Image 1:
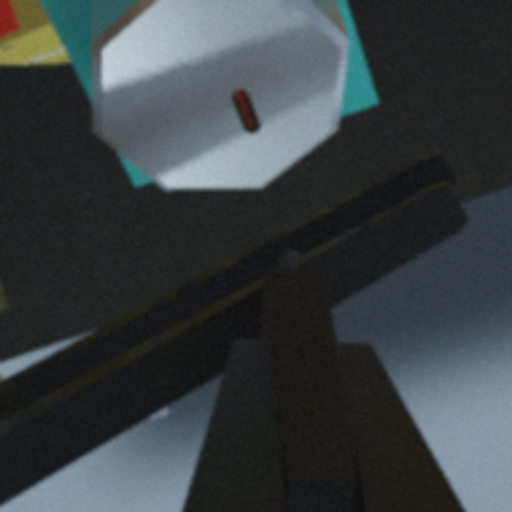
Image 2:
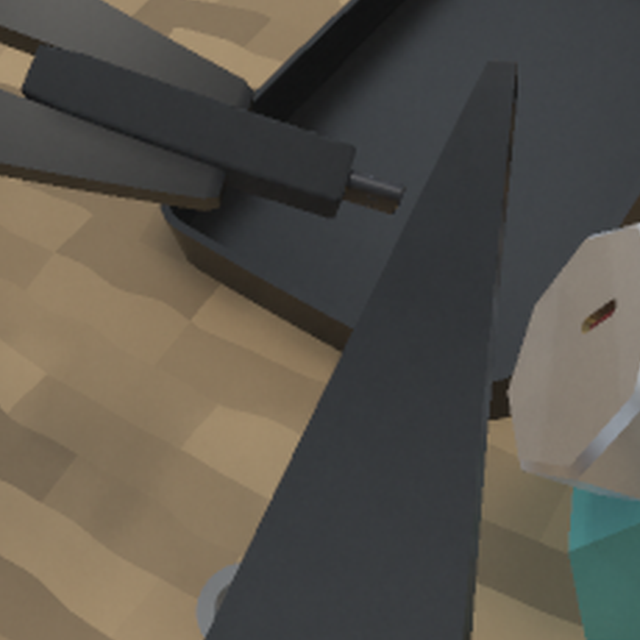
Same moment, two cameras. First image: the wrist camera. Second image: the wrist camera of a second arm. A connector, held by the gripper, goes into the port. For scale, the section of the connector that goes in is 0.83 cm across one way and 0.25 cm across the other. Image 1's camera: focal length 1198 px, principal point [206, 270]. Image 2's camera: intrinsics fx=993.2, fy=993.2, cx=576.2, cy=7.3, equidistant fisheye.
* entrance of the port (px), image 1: [246, 112]
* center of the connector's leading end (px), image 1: [288, 276]
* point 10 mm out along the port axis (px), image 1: [253, 150]
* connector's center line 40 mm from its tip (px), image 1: [311, 460]
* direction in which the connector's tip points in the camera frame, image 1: [0.00, -0.47, 0.88]
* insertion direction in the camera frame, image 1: [-0.08, -0.65, 0.75]
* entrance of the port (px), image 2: [598, 316]
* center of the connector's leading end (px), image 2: [399, 200]
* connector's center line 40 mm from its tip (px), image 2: [99, 101]
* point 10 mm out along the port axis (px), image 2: [538, 291]
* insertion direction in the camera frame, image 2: [0.82, 0.47, 0.33]
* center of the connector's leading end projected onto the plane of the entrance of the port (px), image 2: [617, 299]
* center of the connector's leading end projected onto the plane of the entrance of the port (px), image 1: [259, 132]
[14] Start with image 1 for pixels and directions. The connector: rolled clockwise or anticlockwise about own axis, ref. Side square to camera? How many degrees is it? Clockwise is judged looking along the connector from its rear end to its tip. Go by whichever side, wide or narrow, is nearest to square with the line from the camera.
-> clockwise, 10 degrees
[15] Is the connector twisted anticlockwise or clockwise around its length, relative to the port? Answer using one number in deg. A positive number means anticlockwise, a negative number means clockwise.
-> -22
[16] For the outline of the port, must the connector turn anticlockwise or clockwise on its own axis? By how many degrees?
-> anticlockwise, 22 degrees
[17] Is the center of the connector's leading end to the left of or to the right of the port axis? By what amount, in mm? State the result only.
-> right, 1 mm
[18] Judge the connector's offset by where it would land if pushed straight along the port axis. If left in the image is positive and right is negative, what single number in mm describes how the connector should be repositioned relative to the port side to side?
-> +1 mm
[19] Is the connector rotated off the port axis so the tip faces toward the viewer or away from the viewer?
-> away
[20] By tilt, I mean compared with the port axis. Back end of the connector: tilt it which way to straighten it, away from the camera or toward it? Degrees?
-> Away from the camera, 13°
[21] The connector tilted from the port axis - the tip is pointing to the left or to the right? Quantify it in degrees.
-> right, 2 degrees
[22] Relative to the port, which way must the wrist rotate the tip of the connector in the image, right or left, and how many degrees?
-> Left, 2 degrees
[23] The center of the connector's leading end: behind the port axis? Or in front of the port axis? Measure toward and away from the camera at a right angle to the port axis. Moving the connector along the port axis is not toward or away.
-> behind
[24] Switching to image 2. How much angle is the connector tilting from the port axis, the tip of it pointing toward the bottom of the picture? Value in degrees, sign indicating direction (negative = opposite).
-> -8
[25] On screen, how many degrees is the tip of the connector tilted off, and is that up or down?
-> 8°, up
